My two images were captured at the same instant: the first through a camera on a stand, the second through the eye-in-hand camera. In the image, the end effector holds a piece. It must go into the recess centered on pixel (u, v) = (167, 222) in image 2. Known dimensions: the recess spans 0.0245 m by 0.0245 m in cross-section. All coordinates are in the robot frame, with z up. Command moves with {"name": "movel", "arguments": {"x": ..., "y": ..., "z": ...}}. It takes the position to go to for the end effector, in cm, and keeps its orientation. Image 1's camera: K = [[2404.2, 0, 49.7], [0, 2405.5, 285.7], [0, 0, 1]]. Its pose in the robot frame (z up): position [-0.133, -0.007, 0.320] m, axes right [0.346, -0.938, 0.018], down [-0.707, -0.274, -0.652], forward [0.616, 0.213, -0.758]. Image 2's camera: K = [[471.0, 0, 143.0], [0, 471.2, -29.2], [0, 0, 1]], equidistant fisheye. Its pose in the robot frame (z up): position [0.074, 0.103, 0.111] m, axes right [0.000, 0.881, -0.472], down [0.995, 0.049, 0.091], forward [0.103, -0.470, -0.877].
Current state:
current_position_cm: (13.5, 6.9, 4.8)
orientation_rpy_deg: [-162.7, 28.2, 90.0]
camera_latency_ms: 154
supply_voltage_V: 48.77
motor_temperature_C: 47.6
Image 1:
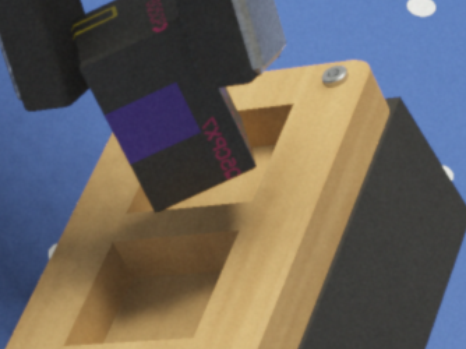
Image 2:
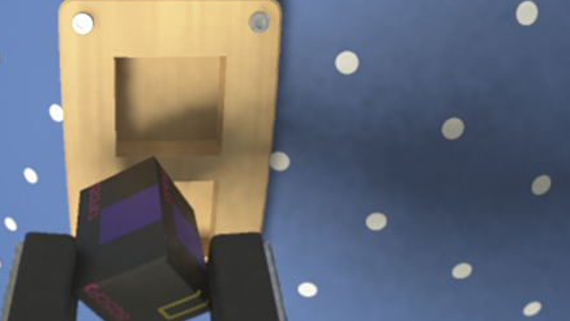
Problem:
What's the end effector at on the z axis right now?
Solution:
4.8

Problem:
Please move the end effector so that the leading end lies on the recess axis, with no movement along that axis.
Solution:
{"name": "movel", "arguments": {"x": 14.9, "y": 7.5, "z": 4.5}}
